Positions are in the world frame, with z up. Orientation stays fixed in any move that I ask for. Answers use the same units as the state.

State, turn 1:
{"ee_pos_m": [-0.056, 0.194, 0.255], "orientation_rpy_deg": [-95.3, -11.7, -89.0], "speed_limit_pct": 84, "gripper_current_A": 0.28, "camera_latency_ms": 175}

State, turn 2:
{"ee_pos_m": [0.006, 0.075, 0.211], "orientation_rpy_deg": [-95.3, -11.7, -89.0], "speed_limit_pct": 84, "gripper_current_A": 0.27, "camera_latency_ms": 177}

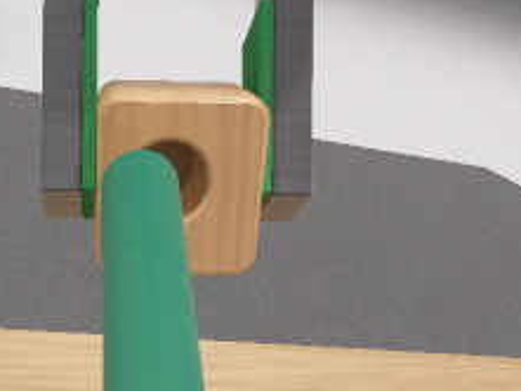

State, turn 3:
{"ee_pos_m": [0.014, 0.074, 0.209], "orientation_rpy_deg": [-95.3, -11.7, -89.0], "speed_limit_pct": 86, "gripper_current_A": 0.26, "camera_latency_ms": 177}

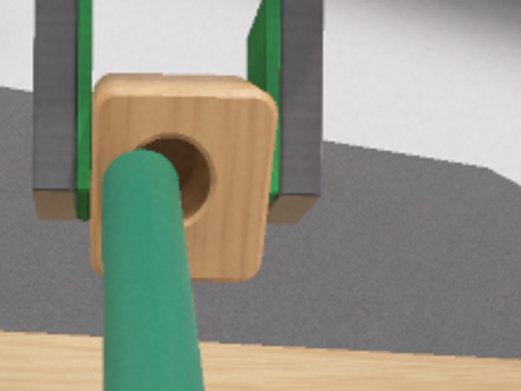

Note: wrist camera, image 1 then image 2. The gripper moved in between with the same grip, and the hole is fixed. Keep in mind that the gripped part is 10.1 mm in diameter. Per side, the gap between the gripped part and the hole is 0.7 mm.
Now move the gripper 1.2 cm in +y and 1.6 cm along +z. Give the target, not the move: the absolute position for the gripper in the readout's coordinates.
[0.014, 0.086, 0.225]
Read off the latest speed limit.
86%
